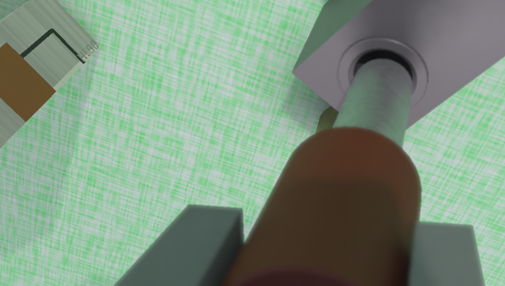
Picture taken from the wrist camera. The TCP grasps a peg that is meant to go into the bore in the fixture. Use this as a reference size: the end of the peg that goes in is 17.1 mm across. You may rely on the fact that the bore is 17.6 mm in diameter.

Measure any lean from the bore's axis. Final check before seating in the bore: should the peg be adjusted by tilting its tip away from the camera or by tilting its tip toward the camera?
It should be adjusted by tilting its tip 13° toward the camera.

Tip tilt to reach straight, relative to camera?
13° toward the camera.

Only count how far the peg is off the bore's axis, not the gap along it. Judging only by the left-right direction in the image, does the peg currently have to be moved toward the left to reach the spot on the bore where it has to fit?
Yes

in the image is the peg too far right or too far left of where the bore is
too far right

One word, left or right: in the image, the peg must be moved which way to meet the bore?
left
